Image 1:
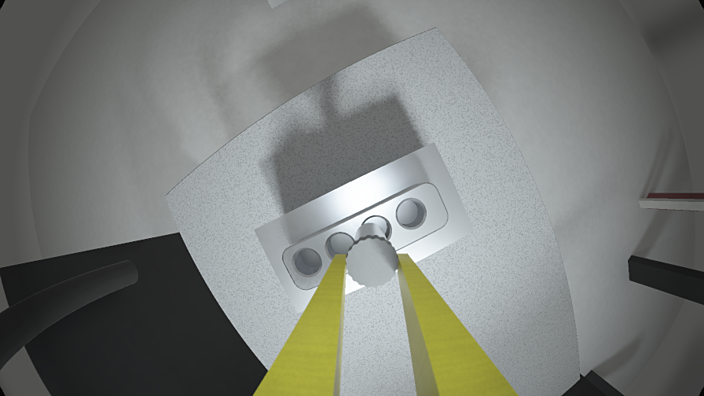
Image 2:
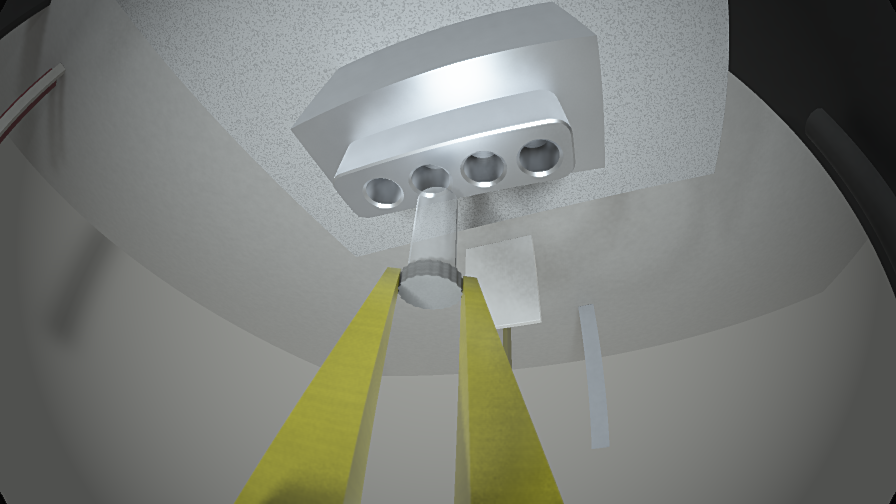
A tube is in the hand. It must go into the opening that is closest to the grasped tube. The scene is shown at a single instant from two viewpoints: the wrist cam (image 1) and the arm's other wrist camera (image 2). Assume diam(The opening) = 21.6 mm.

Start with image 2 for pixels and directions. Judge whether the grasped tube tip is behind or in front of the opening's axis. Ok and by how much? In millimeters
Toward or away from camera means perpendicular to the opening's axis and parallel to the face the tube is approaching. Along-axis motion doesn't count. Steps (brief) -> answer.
Leading end at (437, 201), opening at (430, 181)
Gap along the axis ≈ 16.5 mm
Pushed straight in, it lands at (440, 180)
Its miss has a component of 2.6 px toward the viewer
Scale that way ≈ 1.34 px/mm
Offset = 2.6 / 1.34 = 1.9 mm
Final answer: 1.9 mm in front
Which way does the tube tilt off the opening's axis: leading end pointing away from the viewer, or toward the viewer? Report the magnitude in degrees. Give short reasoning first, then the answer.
If it were straight, the tube would be seen about 46° from end-on
It's seen about 41° from end-on
Its rear end leans 46 - 41 = 5° toward the viewer, so its leading end points away from the viewer
Final answer: 5° away
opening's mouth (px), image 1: (376, 231)
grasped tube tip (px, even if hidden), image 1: (370, 236)
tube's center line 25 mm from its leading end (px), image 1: (370, 246)
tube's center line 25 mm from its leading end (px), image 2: (434, 237)
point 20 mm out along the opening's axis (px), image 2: (427, 207)
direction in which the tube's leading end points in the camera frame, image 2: [0.04, -0.77, 0.64]
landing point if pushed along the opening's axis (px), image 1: (369, 233)
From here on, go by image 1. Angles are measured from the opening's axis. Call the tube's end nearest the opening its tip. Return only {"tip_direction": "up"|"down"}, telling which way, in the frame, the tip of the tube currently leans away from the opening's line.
{"tip_direction": "up"}
